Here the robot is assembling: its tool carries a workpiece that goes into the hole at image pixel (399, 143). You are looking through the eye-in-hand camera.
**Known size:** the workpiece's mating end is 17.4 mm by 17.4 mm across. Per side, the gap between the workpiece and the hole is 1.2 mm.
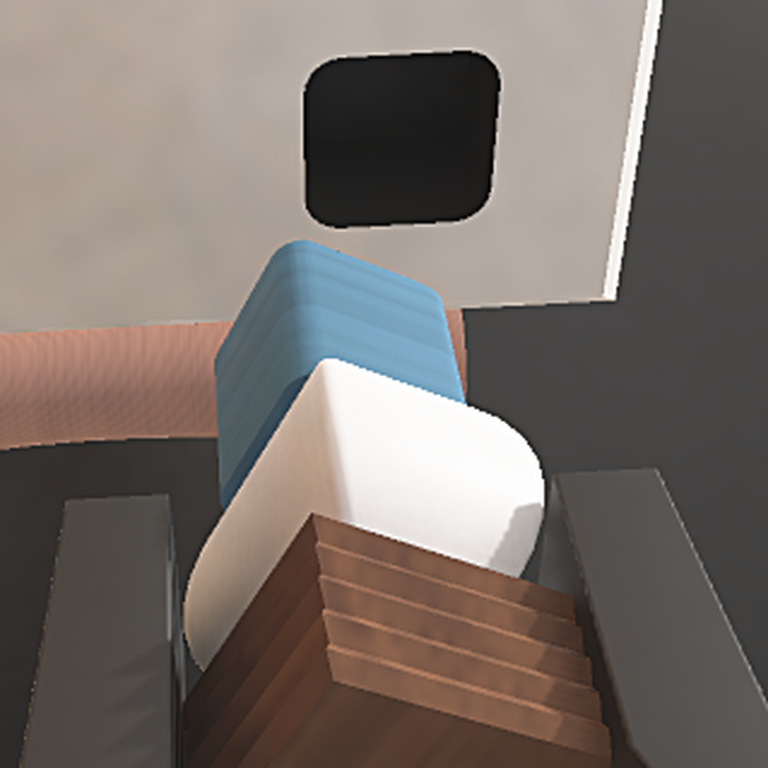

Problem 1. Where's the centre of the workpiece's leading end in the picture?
[324, 320]
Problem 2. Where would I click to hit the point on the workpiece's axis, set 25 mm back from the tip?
[348, 499]
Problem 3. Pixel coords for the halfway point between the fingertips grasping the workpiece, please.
[359, 572]
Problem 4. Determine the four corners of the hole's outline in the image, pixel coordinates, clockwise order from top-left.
[303, 59], [503, 48], [488, 220], [304, 230]
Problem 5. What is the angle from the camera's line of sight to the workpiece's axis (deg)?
37
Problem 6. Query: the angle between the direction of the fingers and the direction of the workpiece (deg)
0
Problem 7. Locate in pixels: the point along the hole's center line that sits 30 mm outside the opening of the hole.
[438, 316]
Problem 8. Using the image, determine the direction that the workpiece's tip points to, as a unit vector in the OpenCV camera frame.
[-0.03, -0.69, 0.72]
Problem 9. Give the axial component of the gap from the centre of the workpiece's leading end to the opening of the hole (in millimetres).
22.4
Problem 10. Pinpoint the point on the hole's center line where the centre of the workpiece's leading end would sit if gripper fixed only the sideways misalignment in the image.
[427, 267]
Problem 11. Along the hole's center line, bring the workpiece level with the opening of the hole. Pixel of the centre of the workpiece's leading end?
[308, 193]
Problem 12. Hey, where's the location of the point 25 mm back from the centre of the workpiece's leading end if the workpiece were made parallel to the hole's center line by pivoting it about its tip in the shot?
[348, 499]
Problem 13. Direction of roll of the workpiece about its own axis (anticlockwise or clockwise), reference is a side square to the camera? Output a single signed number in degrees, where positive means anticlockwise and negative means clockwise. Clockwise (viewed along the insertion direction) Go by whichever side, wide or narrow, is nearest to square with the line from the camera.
-33
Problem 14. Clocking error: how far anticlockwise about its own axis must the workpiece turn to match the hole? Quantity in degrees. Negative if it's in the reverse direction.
27
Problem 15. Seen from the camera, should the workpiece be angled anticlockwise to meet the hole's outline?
Yes
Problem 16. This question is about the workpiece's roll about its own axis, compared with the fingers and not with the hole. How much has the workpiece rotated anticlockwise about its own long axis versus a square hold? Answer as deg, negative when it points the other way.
-27
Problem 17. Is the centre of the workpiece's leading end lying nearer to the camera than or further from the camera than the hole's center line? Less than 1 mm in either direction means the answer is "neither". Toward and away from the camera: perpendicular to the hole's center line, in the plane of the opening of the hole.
Further
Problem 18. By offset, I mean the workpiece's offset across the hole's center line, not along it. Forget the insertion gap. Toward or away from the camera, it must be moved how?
Toward the camera
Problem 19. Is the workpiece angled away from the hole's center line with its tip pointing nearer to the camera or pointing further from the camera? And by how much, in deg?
0 degrees
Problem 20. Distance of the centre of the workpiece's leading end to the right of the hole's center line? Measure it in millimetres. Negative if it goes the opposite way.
-10.3
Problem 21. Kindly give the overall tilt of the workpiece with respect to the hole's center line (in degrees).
0
